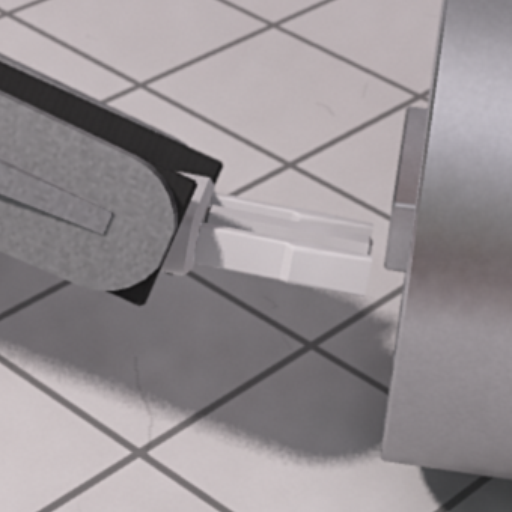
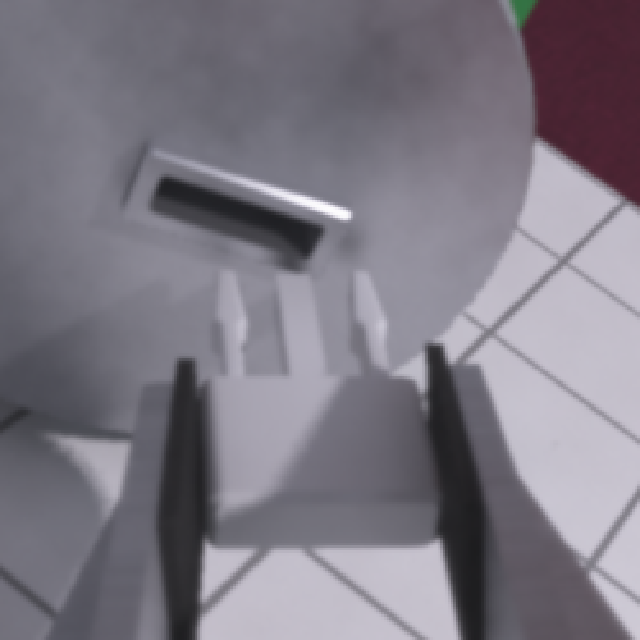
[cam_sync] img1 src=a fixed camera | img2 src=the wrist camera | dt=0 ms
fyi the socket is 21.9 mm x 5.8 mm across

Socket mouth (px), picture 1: (395, 185)
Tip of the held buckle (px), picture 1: (369, 259)
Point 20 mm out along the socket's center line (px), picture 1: (253, 165)
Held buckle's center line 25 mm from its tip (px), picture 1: (189, 223)
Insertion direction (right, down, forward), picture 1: [0.99, 0.14, -0.08]
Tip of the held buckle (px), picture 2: (291, 288)
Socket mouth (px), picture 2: (237, 218)
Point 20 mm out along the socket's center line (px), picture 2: (240, 320)
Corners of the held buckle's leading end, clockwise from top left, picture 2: (216, 270), (367, 271), (363, 306), (215, 305)
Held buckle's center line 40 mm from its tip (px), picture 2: (322, 497)
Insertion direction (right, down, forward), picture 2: [-0.05, -0.69, 0.72]
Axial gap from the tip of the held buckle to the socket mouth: 2.1 mm
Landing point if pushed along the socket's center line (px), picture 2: (290, 278)
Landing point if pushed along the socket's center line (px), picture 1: (384, 261)
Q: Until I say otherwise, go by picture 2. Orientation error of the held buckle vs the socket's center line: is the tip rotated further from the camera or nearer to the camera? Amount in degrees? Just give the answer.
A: Further, 4°
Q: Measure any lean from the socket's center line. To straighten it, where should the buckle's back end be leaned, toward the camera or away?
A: It should be leaned away from the camera.
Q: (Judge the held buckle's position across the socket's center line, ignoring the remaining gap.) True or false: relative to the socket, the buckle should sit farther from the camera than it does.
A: False
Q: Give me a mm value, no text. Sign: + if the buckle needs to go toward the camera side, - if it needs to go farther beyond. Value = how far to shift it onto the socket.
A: 9.7
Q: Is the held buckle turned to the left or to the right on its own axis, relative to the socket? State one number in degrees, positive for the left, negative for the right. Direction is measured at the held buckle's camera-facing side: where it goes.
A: 19
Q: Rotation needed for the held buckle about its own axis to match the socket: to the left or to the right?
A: Right
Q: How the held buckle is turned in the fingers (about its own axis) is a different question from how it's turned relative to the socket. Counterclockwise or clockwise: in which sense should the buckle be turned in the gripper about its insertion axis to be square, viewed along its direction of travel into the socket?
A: Counterclockwise
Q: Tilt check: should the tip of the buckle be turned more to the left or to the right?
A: right
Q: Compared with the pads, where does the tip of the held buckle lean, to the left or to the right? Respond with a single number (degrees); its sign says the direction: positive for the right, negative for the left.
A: -3
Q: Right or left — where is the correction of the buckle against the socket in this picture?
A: Left
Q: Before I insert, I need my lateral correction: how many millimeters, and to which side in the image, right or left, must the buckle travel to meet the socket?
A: 6.4 mm, left
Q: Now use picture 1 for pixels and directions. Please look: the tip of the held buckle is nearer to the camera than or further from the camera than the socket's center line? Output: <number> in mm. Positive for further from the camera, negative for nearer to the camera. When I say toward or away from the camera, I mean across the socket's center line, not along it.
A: -4.8
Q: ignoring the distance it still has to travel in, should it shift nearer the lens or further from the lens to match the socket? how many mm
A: further from the lens, 4.8 mm
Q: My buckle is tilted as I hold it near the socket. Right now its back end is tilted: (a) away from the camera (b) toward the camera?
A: b
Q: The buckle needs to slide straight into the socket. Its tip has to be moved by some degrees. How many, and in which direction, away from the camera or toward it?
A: 3 degrees, toward the camera.
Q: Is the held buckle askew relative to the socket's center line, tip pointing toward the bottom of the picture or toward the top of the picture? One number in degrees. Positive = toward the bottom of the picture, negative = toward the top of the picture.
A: 3
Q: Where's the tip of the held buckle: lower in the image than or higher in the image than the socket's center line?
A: Lower
